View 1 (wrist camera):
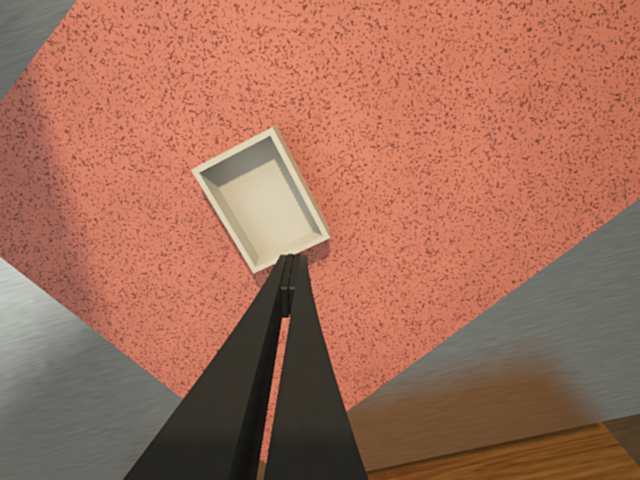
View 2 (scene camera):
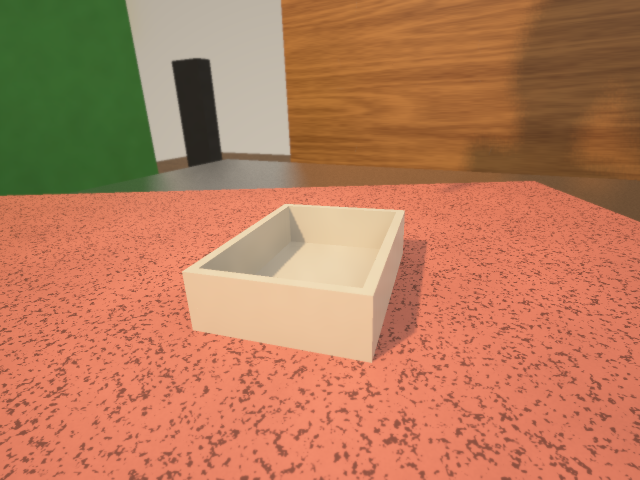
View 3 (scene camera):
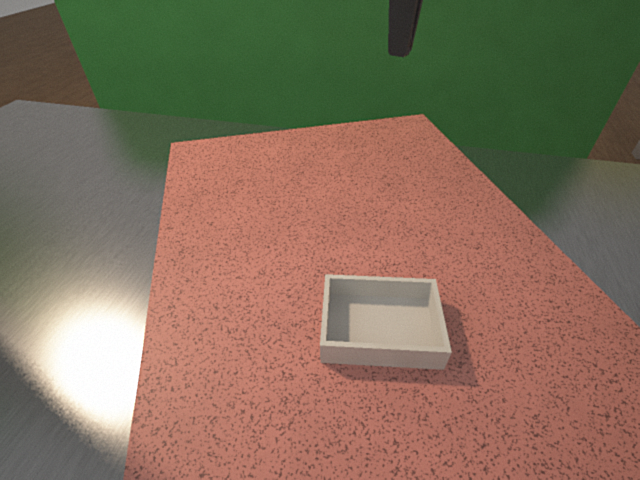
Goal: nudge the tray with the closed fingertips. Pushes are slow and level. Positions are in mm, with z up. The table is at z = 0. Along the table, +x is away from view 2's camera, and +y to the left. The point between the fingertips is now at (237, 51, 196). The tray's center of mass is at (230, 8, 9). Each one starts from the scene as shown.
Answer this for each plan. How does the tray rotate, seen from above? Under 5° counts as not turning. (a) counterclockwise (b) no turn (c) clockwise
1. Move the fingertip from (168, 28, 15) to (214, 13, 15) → b
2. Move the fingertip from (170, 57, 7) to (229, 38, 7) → c
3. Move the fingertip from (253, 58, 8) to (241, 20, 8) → c
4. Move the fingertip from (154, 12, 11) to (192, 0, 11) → a
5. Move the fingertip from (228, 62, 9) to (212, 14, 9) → a
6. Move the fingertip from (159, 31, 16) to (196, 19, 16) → b
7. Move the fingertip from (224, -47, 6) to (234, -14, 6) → a
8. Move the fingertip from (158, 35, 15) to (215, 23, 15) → c
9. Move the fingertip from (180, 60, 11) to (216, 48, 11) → c
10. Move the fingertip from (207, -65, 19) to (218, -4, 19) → c
